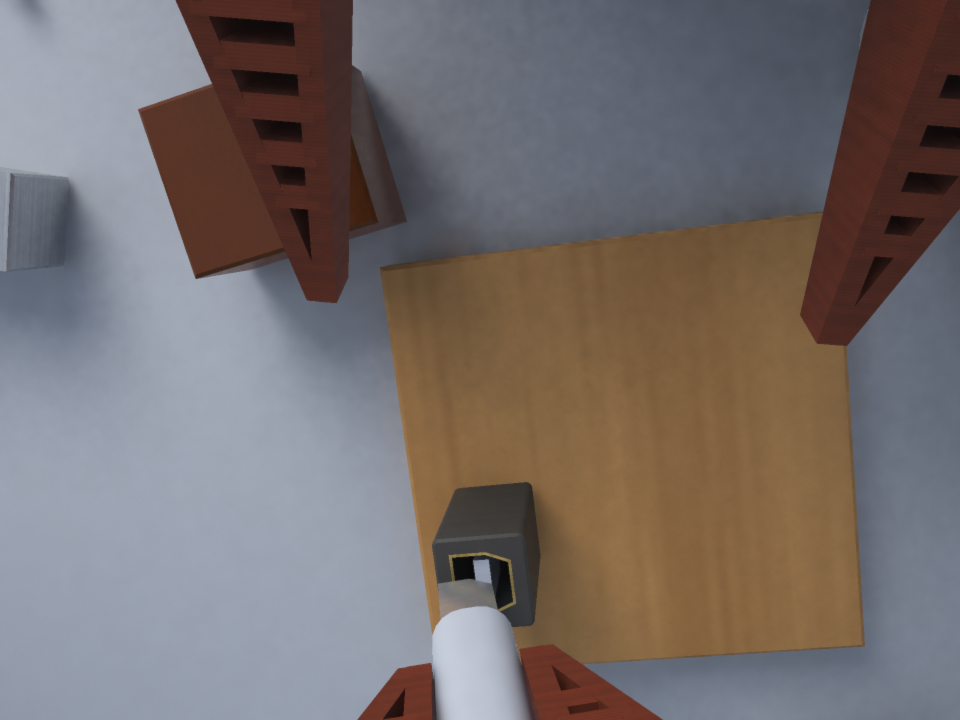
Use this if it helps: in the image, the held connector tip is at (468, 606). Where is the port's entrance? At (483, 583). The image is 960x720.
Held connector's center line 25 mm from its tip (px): (483, 708)
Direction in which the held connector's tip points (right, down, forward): [-0.08, -0.16, 0.98]
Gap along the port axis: 2.7 mm
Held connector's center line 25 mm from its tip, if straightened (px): (441, 708)
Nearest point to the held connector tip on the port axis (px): (481, 592)
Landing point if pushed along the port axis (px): (470, 597)
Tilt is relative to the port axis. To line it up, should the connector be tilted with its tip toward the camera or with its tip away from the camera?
Tilt it 2.4° with its tip toward the camera.
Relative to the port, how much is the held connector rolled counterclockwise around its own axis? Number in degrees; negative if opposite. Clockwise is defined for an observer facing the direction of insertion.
0.0
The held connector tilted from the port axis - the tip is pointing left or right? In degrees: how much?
Left, 10.2°
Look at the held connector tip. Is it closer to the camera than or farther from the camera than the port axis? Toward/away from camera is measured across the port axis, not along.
Farther
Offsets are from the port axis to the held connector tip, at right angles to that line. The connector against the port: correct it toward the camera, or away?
toward the camera
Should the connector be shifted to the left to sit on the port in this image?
No
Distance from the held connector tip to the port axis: 2.8 mm
